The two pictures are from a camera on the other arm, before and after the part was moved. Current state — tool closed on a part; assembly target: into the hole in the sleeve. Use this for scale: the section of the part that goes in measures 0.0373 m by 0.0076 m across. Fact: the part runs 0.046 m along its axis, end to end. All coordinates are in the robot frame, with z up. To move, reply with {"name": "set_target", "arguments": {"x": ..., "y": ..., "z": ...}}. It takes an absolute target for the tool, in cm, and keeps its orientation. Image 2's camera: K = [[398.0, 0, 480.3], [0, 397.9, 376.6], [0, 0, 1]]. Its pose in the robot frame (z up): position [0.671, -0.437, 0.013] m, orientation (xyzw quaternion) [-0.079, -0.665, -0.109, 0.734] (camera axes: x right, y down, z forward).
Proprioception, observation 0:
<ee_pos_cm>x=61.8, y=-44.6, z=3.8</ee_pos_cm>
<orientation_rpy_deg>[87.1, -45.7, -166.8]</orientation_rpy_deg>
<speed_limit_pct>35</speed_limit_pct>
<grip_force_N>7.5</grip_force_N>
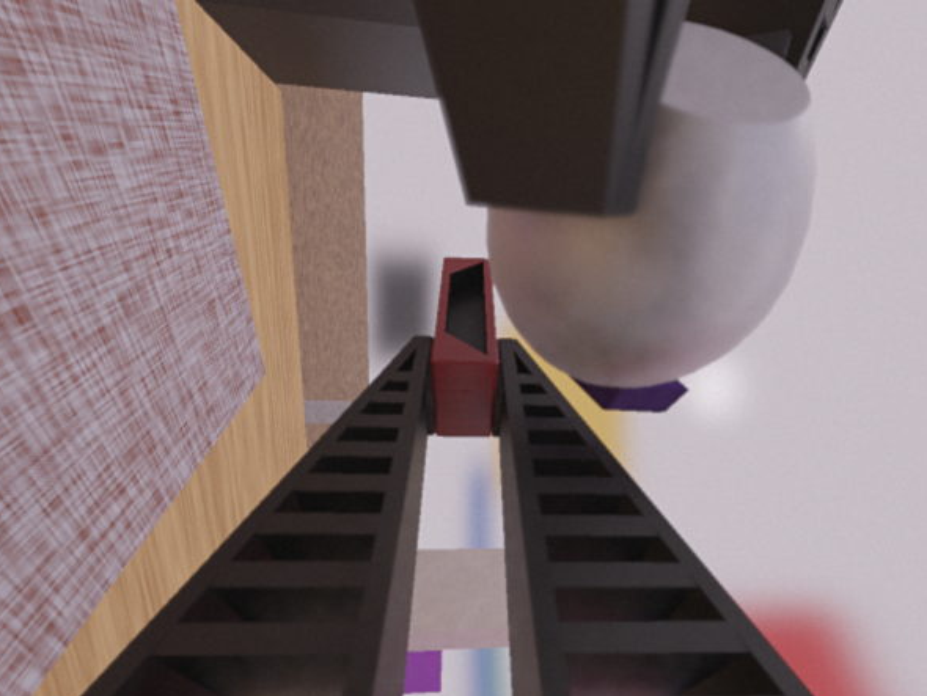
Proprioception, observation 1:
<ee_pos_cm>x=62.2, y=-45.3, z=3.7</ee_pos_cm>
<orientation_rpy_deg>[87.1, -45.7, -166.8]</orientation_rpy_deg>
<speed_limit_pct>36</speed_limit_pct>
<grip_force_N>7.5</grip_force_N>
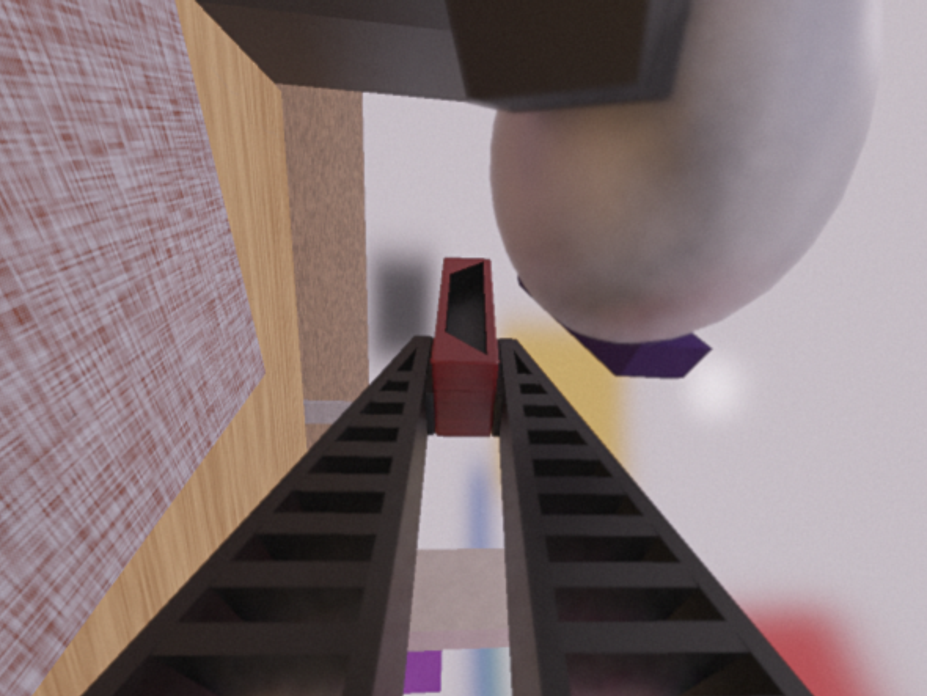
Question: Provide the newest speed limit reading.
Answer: 36%

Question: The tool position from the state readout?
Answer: x=62.2, y=-45.3, z=3.7
